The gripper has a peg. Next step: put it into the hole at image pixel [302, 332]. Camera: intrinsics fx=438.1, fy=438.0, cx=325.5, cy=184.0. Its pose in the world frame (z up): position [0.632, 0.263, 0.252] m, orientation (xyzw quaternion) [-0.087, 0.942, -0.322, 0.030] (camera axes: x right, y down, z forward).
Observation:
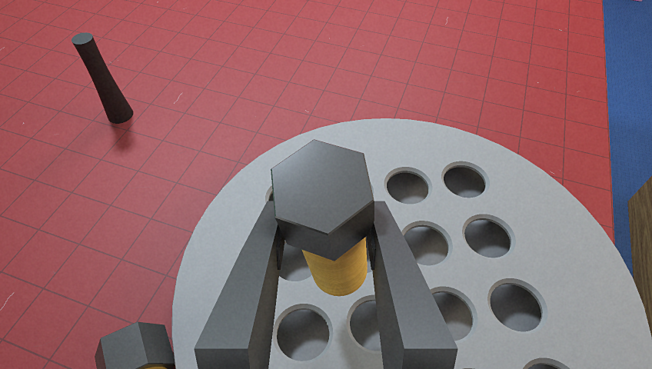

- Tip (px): (339, 268)
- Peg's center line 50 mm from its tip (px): (330, 226)
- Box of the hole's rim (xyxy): [276, 306, 329, 360]
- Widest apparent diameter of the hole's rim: 54 px
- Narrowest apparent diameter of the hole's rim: 52 px
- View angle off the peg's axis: 19°
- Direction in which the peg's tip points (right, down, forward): [0.10, 0.49, 0.86]
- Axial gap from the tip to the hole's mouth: 32.8 mm
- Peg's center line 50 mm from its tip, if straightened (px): (342, 211)
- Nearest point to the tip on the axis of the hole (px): (299, 308)
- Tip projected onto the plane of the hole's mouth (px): (338, 295)
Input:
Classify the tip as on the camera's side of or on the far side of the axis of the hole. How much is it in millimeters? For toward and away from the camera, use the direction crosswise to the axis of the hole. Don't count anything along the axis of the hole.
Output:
Far side, 19.6 mm
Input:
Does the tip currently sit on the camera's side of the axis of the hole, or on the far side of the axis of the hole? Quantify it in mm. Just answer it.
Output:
Far side, 19.6 mm
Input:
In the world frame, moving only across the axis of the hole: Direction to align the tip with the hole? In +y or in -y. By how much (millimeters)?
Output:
+y, 23.3 mm
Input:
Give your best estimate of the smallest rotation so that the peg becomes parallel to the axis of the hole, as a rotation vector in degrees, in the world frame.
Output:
[9, -4, 0]
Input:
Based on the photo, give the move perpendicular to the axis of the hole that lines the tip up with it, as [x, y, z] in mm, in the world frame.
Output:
[14.7, 23.3, 0.0]
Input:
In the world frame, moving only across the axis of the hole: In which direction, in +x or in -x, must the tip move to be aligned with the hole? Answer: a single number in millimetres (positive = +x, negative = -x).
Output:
14.7
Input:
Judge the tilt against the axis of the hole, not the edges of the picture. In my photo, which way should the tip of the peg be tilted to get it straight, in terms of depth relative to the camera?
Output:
Toward the camera
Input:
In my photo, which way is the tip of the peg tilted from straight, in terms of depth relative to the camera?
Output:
Away from the camera
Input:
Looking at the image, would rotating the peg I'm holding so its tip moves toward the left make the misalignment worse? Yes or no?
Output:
No
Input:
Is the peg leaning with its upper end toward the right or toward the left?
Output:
Its upper end is leaning toward the left.
